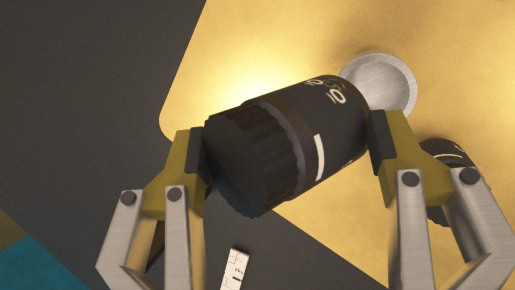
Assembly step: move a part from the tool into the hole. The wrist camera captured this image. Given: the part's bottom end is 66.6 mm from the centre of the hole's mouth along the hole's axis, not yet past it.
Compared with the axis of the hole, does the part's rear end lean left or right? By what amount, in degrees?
left, 33°
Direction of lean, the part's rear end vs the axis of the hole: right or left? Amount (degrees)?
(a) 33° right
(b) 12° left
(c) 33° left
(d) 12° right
c
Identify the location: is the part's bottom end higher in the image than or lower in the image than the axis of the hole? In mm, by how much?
higher, 4 mm
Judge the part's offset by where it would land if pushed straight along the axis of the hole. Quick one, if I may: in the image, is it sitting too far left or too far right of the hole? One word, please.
left
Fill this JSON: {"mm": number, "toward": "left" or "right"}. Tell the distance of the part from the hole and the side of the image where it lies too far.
{"mm": 17, "toward": "left"}
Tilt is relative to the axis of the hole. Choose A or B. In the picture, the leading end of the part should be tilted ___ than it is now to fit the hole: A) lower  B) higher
A
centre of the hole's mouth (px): (373, 95)
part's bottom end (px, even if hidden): (335, 118)
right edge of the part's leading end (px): (371, 131)
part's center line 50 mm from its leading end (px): (233, 165)
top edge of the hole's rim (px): (378, 61)
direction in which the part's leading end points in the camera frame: [0.77, -0.33, 0.55]
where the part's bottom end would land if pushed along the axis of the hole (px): (344, 86)
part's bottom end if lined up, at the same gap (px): (379, 131)
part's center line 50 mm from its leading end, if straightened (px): (319, 173)
